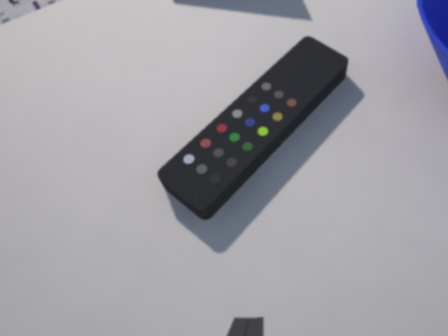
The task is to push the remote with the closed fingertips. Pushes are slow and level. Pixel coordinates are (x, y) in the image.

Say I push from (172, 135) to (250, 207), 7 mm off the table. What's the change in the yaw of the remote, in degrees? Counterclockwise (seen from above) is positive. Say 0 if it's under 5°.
37
